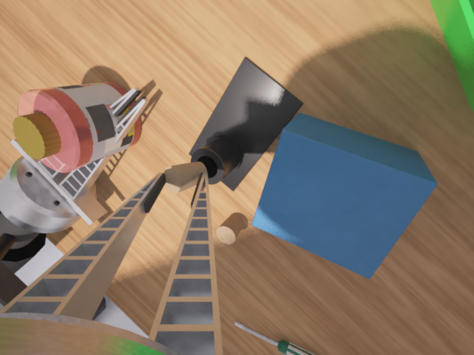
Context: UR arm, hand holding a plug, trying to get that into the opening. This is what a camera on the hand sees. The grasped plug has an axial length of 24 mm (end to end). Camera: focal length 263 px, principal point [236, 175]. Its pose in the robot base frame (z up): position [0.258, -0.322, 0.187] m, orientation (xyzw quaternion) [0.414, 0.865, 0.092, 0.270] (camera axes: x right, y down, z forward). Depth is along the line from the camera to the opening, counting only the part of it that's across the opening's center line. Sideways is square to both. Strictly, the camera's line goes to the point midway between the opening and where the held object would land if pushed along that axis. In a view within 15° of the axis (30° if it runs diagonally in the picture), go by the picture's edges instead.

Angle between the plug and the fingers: 43 degrees
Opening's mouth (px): [206, 167]

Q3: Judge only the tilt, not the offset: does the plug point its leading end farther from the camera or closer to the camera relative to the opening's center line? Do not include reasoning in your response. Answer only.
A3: Closer

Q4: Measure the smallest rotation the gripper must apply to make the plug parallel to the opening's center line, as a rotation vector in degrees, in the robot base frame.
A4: [-19, -7, 0]
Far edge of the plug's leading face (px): [195, 176]

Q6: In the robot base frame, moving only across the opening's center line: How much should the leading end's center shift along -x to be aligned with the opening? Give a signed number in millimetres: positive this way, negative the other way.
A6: 0.0
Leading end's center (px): [200, 171]
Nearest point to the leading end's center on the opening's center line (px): [200, 171]
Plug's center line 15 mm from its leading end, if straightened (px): [188, 180]

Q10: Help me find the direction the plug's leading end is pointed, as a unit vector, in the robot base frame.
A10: [-0.12, 0.32, -0.94]
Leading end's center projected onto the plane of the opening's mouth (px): [206, 167]

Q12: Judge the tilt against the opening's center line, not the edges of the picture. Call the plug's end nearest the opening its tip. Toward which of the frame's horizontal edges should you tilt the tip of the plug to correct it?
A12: Toward the top edge

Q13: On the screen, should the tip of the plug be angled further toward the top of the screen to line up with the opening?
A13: Yes
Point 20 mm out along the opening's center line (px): [192, 177]
